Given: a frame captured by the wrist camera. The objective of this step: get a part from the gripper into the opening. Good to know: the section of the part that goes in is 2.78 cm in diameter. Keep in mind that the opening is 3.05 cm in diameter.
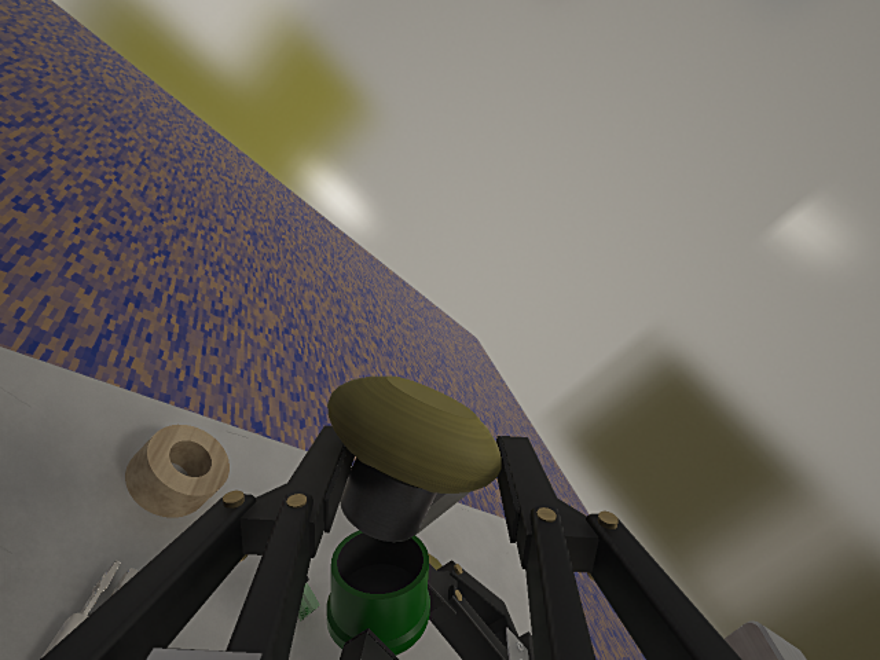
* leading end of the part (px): [379, 511]
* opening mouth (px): [380, 558]
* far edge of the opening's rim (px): [381, 529]
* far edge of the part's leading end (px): [379, 489]
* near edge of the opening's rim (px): [379, 594]
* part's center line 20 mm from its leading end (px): [403, 458]
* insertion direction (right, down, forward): [-0.07, 0.97, 0.24]
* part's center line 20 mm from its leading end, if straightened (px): [381, 456]
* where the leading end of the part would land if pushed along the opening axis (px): [376, 579]
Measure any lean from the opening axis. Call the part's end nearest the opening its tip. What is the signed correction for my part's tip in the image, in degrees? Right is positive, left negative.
21°
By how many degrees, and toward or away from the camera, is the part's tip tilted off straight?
3 degrees, toward the camera.
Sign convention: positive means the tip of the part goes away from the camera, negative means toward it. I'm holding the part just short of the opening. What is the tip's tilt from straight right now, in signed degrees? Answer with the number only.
-3
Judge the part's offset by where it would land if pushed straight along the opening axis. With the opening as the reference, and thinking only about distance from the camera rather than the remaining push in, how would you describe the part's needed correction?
Further from the camera
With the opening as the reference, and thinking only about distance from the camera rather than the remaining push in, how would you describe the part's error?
Closer to the camera than the target
